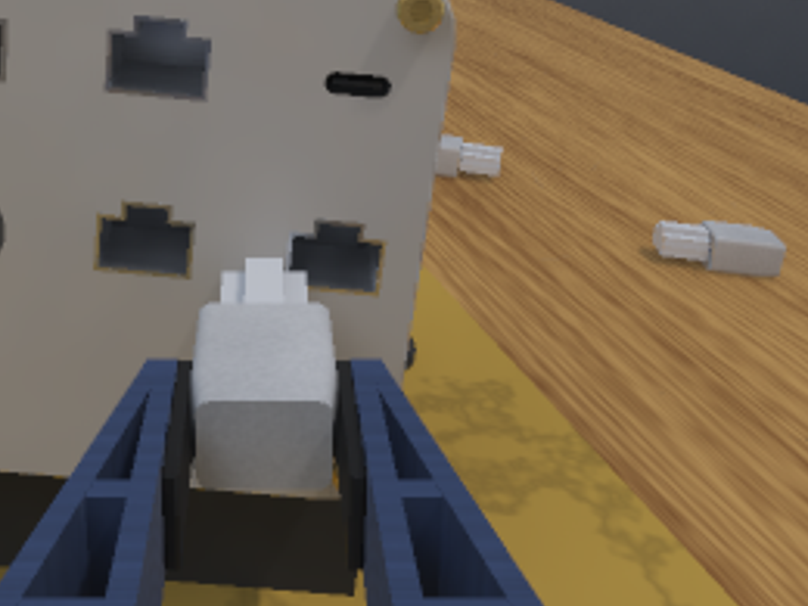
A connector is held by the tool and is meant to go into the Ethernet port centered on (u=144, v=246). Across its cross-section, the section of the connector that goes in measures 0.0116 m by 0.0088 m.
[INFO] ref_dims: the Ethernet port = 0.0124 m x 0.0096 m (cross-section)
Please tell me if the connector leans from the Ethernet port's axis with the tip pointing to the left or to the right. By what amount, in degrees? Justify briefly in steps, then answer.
Tip at [264, 292]
30 mm back along its center line: [264, 408]
If it were straight, that would be at [264, 408]
The difference has a component of 0.0 px to the right
At about 8.7 px/mm, that's 0.0 / 8.7 = 0.0 mm
Its rear end leans asin(0.0 / 30) = 0° that way
=> 0°

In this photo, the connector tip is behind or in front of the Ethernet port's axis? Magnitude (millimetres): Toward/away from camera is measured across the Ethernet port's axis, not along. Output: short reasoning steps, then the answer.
Tip at [264, 292], Ethernet port at [144, 246]
Gap along the axis ≈ 0.2 mm
Pushed straight in, it lands at [264, 292]
Its miss has a component of 31.3 px away from the viewer
Scale that way ≈ 6.55 px/mm
Offset = 31.3 / 6.55 = 4.8 mm
=> behind, 4.8 mm

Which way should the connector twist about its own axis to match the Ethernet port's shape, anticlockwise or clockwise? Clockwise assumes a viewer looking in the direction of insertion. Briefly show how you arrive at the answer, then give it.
Across its tip, its midline runs from [222, 292] to [305, 292]
Matched to the Ethernet port, that would run from [223, 288] to [305, 296]
So it's rolled about 6° anticlockwise
=> clockwise
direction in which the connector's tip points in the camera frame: [0.00, -0.30, 0.96]
